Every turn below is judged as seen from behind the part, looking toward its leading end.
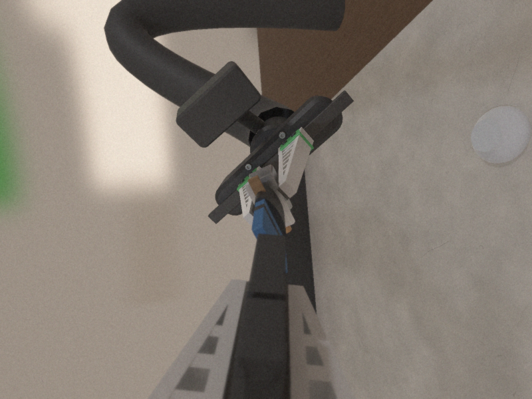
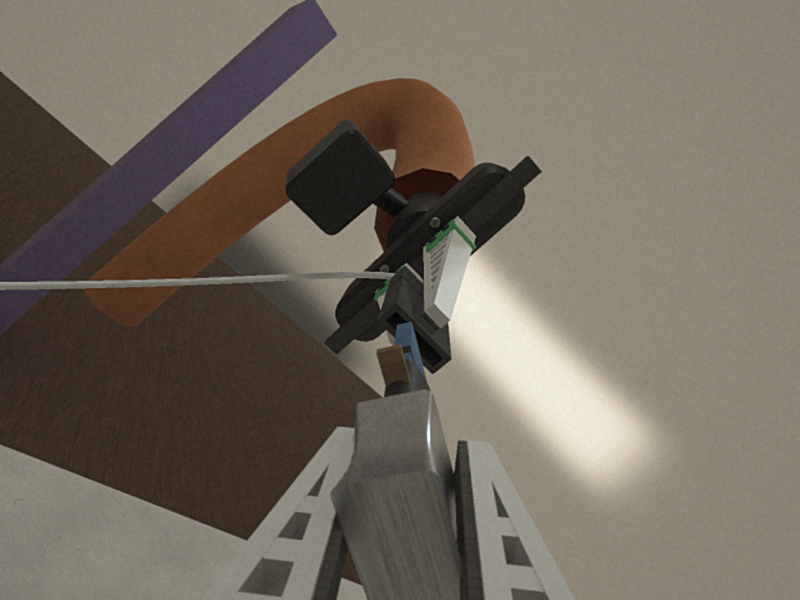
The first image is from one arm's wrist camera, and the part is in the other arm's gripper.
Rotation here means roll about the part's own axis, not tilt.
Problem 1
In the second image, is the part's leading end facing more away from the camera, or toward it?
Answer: away

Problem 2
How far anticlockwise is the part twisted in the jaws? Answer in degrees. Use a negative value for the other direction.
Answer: 18
